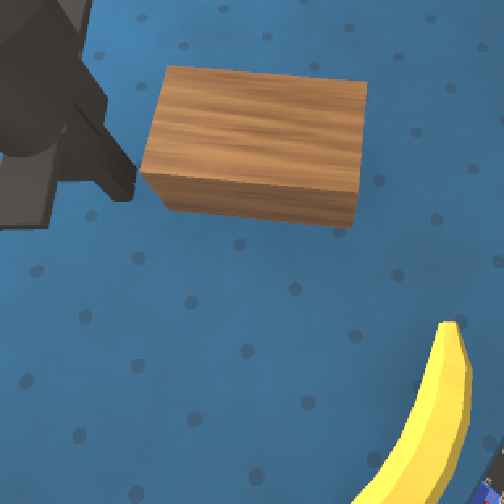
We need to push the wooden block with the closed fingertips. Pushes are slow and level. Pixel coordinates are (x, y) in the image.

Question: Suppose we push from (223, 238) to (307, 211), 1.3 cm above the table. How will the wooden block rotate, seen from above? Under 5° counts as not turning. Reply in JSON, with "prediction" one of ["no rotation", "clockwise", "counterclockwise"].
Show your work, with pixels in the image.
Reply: In the image, it goes mostly right.
The center of mass is at (262, 149). Projected to the push's height, it's at (265, 160).
The push's line passes below the center of mass.
Pushing right, below the center of mass, turns it counterclockwise.
Answer: {"prediction": "counterclockwise"}
